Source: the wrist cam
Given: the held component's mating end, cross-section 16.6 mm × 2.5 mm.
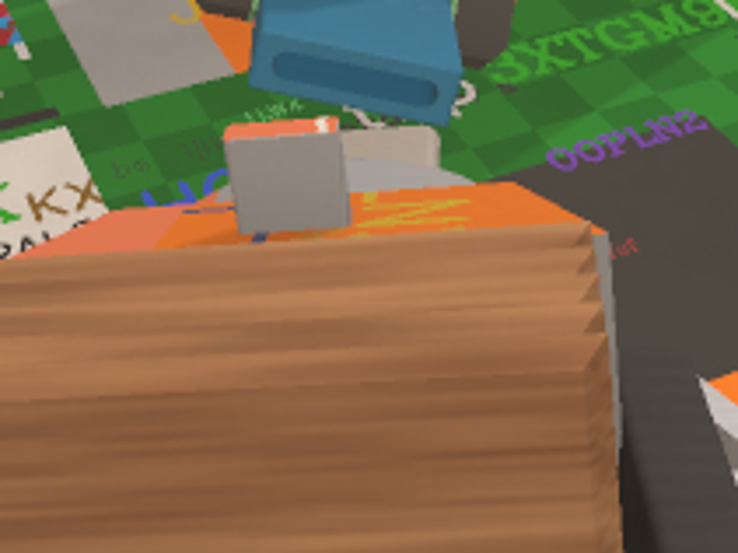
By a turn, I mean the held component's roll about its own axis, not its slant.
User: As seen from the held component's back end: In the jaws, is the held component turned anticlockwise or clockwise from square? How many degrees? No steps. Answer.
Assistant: anticlockwise, 8°
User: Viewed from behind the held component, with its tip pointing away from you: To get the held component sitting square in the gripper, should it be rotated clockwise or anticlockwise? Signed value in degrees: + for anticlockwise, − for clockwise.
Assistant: -8
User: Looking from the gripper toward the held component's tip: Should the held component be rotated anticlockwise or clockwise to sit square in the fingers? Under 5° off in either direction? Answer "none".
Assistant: clockwise
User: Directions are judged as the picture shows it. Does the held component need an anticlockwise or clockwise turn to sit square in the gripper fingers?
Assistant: clockwise
